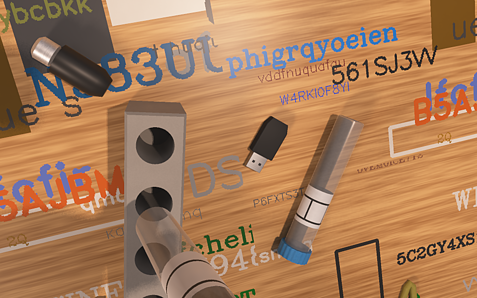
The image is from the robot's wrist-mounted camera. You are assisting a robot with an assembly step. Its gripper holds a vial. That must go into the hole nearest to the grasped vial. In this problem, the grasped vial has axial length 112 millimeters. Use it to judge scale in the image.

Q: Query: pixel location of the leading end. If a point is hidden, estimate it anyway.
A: (154, 224)
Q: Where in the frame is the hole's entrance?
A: (154, 204)
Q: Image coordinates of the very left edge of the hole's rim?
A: (135, 205)
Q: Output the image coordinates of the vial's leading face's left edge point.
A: (137, 226)
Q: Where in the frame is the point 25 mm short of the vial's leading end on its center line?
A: (166, 243)
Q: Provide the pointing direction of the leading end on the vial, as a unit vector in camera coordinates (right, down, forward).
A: [-0.40, -0.20, 0.89]
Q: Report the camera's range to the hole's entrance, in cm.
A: 24.3 cm
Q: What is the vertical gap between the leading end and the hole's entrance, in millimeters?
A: 26.5
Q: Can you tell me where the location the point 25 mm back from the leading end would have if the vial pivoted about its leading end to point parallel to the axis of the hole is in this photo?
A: (155, 246)
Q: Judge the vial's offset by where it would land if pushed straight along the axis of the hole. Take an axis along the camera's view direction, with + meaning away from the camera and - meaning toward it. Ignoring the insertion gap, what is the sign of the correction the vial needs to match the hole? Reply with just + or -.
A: -
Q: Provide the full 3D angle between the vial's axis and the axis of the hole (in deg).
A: 12
